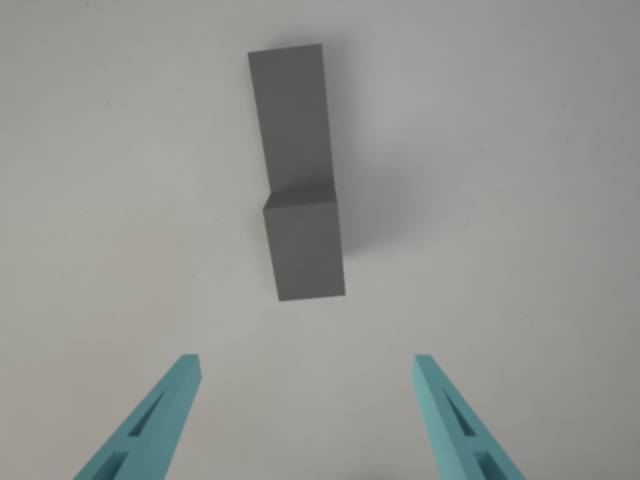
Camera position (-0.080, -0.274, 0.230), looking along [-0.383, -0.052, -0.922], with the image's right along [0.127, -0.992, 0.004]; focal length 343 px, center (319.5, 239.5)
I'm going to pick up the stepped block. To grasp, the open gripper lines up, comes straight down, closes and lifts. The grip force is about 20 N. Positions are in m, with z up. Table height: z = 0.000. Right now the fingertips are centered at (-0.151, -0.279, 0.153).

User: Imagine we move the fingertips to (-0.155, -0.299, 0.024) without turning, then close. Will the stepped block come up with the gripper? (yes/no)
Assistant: no
